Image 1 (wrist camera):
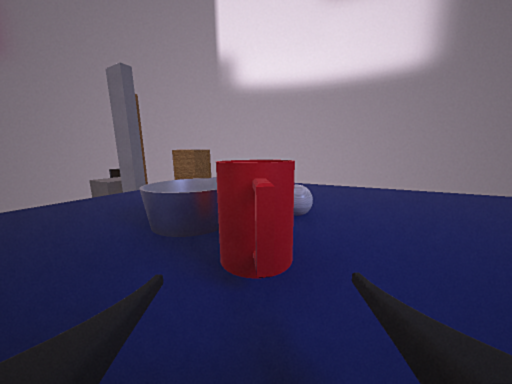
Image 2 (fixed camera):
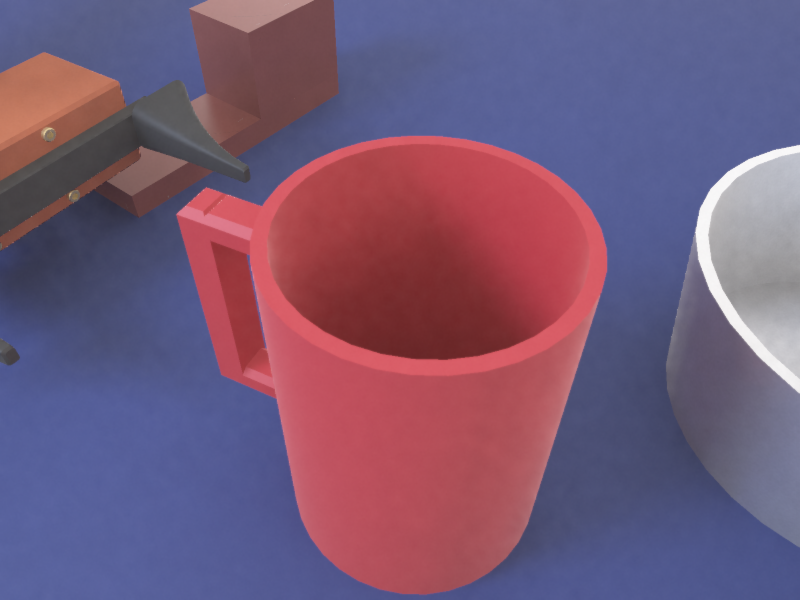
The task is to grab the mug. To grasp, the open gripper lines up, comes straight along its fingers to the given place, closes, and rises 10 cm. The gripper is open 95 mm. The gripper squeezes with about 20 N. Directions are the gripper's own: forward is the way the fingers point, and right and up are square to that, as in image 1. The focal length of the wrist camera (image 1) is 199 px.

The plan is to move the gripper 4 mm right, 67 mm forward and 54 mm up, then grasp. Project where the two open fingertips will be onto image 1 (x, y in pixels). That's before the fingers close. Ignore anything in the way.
[201, 164] and [322, 162]

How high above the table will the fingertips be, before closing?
98 mm

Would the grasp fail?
Yes.

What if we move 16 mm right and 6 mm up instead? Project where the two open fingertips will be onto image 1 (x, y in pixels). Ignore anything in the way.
[194, 267] and [385, 265]

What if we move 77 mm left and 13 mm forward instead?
[37, 266] and [205, 264]
